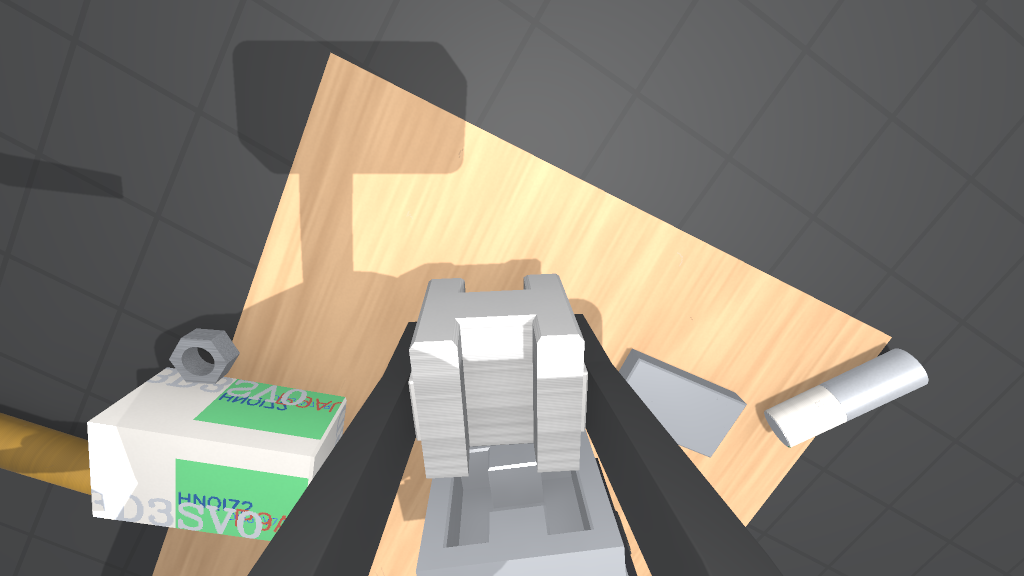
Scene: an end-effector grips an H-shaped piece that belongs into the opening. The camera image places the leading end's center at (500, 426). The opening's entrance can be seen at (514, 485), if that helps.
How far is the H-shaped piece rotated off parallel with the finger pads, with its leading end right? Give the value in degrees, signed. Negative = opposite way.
0
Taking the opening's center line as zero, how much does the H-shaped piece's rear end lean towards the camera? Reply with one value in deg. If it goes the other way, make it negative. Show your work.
If it were straight, the H-shaped piece would be seen about 56° from end-on
It's seen about 50° from end-on
Its rear end leans 56 - 50 = 6° towards the camera, so its leading end points away from the camera
Final answer: 6
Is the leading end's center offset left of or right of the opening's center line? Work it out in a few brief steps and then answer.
Leading end at (500, 426), opening at (514, 485)
Gap along the axis ≈ 21.8 mm
Pushed straight in, it lands at (509, 487)
Its miss has a component of 5.2 px left
Scale that way ≈ 3.26 px/mm
Offset = 5.2 / 3.26 = 1.6 mm
Final answer: Left
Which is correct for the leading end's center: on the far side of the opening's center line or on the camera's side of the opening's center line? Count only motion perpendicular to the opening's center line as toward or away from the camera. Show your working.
Leading end at (500, 426), opening at (514, 485)
Gap along the axis ≈ 21.8 mm
Pushed straight in, it lands at (509, 487)
Its miss has a component of 1.6 px towards the camera
Scale that way ≈ 2.29 px/mm
Offset = 1.6 / 2.29 = 0.7 mm
Final answer: Camera's side
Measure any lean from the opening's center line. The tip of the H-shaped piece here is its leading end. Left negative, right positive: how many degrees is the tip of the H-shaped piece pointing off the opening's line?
-5°
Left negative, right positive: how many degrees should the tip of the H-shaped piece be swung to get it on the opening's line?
5°
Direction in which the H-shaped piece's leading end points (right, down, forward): [0.03, 0.92, 0.40]
